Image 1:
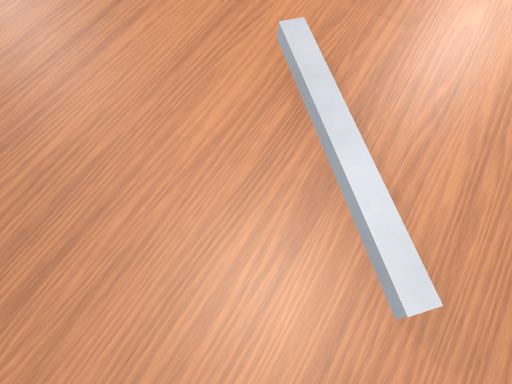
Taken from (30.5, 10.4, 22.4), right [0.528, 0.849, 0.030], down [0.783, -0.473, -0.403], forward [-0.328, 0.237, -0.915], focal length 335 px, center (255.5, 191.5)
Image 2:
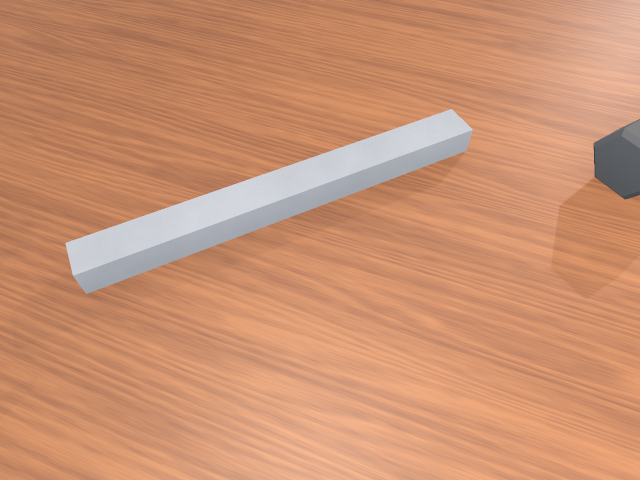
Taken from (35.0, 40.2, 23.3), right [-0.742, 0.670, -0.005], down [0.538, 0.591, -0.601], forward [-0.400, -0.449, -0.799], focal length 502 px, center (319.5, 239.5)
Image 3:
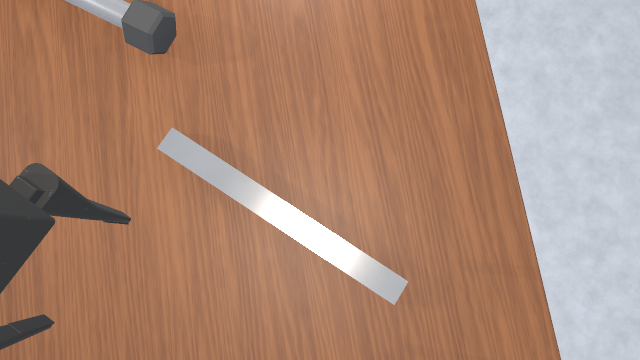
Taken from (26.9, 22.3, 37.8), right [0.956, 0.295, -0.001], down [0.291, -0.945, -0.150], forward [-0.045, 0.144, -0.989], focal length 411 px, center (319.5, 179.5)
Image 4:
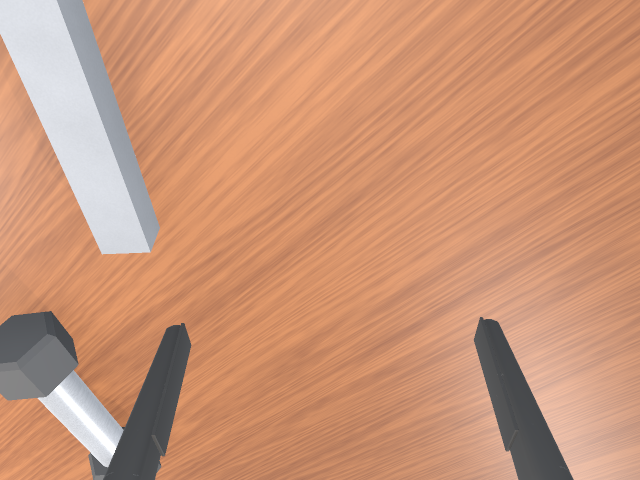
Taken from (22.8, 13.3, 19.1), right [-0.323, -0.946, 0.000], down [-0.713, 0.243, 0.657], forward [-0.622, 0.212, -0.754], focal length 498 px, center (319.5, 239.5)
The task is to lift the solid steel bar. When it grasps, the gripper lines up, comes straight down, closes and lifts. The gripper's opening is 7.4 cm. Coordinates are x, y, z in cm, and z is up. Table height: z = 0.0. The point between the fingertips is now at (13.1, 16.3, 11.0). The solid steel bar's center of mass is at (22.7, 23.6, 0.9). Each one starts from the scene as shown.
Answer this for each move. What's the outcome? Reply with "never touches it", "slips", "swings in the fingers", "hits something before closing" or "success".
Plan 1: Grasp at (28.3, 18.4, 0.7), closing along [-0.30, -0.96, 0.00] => hits something before closing
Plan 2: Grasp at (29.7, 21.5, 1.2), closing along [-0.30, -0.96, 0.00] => swings in the fingers
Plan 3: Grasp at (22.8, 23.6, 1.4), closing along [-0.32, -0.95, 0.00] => success
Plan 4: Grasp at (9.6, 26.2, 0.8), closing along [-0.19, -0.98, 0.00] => never touches it
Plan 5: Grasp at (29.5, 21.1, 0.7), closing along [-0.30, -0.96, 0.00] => swings in the fingers
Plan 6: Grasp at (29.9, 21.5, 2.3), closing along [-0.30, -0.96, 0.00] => never touches it
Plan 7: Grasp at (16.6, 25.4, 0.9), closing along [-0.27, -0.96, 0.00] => swings in the fingers
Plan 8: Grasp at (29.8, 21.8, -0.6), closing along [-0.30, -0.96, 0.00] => hits something before closing
